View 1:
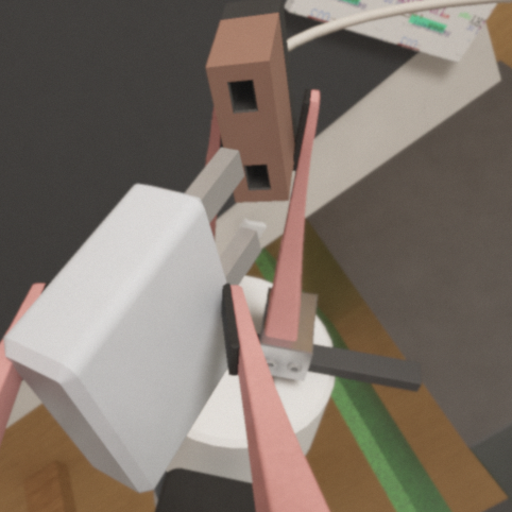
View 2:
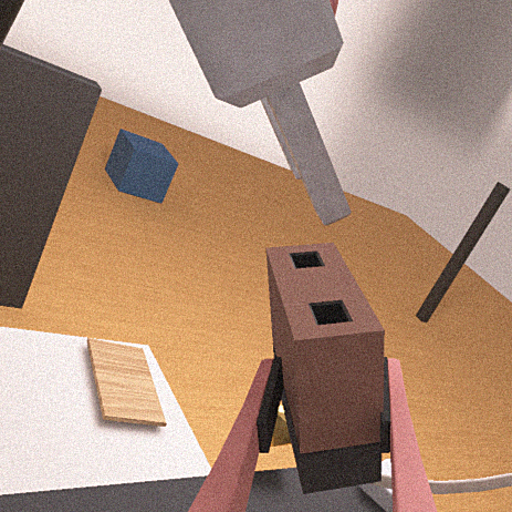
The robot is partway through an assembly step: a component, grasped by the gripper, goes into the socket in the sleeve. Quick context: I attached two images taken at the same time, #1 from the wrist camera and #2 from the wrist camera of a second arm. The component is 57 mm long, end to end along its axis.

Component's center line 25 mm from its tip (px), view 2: (245, 17)
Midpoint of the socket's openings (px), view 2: (317, 283)
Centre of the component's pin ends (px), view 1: (243, 201)

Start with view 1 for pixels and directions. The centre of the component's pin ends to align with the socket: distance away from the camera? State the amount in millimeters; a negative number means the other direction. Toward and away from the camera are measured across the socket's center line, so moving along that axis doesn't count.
-3.2

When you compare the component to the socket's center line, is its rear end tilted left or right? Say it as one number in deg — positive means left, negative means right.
20
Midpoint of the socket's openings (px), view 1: (250, 139)
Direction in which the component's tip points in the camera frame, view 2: [0.33, 0.77, 0.54]
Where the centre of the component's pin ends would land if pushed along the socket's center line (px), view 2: (321, 291)

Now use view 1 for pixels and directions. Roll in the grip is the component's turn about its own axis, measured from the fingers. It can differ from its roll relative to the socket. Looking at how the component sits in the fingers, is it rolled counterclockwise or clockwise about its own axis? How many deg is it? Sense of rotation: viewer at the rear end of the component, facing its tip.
Counterclockwise, 17 degrees
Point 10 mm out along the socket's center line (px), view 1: (244, 168)
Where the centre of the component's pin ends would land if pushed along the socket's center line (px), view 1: (253, 151)
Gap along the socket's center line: 16.5 mm
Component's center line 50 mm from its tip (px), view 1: (105, 395)
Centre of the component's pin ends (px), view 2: (318, 191)

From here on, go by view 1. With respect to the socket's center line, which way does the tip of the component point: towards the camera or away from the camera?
Towards
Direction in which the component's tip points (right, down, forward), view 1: [0.52, -0.71, 0.48]
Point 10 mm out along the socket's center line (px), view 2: (315, 225)

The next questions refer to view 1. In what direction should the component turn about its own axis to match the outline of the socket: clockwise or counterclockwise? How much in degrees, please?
Clockwise, 1 degree

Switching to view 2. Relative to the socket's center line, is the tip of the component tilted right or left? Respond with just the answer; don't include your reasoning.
Right

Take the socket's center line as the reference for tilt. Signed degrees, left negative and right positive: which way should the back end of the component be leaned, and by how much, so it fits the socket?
+20°

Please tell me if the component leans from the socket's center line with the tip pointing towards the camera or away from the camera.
Away

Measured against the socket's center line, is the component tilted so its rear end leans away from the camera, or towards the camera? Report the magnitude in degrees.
Towards, 5 degrees
